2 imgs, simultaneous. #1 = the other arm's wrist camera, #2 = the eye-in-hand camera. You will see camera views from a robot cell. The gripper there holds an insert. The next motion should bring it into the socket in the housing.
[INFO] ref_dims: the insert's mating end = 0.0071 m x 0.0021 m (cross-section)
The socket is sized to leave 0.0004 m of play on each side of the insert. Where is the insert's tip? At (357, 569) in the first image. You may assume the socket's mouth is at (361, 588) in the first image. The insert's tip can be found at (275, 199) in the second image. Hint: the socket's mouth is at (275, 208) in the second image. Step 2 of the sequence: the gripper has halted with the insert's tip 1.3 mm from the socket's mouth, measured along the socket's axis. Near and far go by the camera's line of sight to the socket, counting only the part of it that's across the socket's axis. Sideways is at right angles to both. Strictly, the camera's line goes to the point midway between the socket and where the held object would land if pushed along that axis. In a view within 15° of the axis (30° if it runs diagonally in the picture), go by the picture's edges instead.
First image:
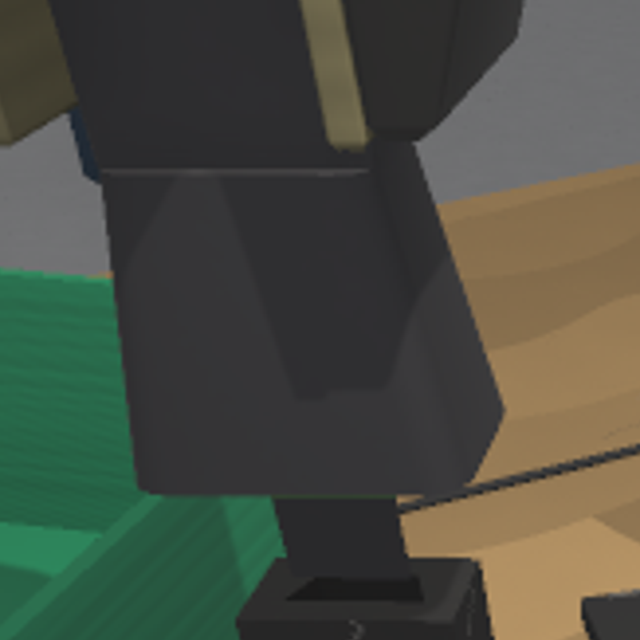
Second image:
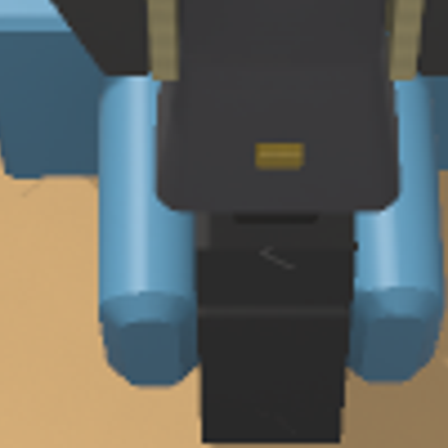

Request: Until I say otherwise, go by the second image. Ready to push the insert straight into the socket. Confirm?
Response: Yes. It's lined up and straight, so slide it straight in.

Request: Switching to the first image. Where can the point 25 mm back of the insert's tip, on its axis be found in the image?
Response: (256, 131)

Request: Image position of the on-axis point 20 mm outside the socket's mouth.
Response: (285, 256)

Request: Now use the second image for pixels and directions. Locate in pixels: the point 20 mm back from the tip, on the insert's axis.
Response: (279, 47)

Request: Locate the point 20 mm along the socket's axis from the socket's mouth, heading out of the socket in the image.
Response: (279, 58)

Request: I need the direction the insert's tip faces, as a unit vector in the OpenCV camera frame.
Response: [0.00, 0.56, 0.83]

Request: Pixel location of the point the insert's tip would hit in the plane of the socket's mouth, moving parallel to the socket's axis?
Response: (275, 208)

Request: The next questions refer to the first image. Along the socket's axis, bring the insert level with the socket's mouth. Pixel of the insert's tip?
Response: (361, 588)
